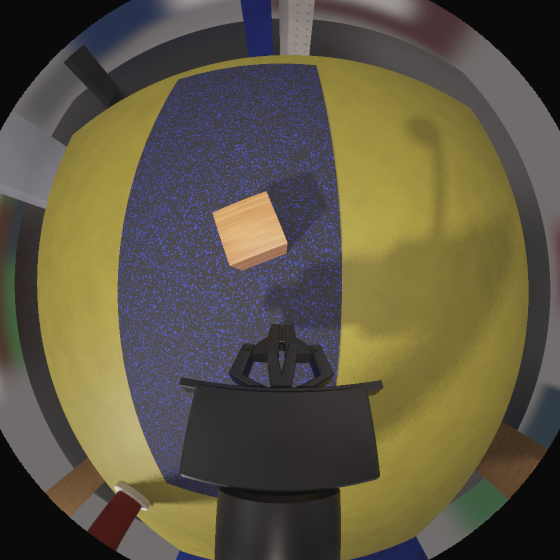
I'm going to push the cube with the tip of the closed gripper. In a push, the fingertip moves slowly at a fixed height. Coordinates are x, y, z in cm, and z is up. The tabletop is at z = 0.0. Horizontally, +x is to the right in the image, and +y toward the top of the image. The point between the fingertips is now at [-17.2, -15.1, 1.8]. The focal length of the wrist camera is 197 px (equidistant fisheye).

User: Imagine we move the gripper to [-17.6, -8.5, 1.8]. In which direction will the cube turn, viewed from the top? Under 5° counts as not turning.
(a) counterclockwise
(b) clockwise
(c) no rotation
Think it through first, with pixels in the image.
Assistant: The push goes from [282, 329] to [276, 241].
In the image, it goes mostly up.
The center of mass is at [252, 234].
The push's line passes right of the center of mass.
Pushing up, right of the center of mass, turns it counterclockwise.
Answer: a

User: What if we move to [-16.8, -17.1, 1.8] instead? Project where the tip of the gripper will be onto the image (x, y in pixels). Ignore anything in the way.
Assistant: [287, 354]

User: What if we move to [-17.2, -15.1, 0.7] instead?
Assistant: [282, 326]
